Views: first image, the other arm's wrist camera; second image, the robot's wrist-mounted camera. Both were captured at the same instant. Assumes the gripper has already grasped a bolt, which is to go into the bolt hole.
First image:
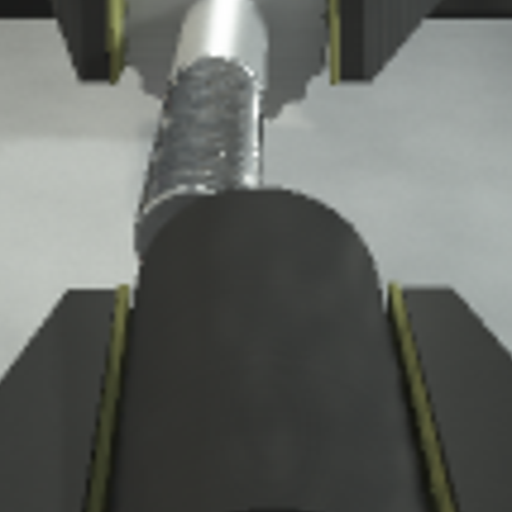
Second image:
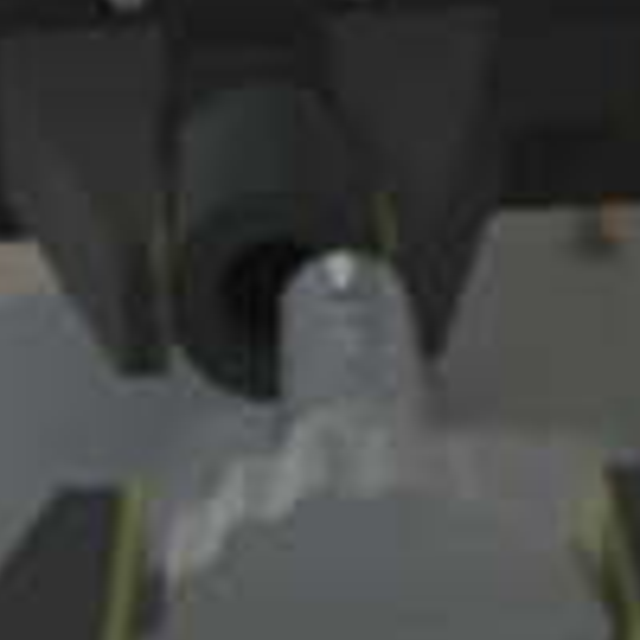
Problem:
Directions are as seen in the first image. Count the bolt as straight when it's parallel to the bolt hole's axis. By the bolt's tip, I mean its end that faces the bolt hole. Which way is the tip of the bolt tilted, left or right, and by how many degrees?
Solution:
Left, 3 degrees
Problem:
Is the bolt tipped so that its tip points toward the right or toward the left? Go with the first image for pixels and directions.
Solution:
Its tip points toward the left.
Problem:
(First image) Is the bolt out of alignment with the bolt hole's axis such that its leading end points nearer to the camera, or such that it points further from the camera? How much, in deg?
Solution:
0°
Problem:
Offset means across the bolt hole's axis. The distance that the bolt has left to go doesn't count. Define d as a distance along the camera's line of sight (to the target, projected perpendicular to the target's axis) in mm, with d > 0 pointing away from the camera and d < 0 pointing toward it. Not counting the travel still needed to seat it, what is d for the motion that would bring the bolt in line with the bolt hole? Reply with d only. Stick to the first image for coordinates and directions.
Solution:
1
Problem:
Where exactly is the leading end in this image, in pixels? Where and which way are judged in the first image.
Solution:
[193, 244]
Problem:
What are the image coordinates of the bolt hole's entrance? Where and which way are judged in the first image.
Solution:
[257, 297]
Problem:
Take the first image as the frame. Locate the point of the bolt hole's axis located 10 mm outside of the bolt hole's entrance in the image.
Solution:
[255, 246]
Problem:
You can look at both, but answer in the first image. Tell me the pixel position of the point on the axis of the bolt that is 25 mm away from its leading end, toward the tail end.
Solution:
[208, 141]
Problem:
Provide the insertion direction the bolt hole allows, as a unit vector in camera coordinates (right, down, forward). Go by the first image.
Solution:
[-0.04, 0.29, -0.96]
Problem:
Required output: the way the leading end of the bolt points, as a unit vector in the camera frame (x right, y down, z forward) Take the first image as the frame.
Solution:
[-0.09, 0.29, -0.95]
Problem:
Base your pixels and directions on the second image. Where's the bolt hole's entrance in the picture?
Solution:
[278, 296]
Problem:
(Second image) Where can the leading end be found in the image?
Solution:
[345, 312]
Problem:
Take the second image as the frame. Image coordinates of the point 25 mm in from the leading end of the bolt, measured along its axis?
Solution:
[353, 412]
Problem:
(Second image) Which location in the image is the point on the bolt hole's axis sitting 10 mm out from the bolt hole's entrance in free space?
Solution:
[283, 331]
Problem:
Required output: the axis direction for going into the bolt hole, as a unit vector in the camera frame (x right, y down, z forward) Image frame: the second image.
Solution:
[-0.02, -0.19, 0.98]
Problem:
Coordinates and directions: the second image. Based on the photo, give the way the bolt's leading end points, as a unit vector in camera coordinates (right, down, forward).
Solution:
[0.03, -0.19, 0.98]
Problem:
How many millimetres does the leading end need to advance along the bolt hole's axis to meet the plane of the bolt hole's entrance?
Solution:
9 mm
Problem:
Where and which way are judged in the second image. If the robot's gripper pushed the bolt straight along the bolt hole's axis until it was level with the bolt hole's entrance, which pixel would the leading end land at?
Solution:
[338, 283]
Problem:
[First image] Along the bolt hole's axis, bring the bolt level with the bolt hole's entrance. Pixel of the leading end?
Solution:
[191, 288]
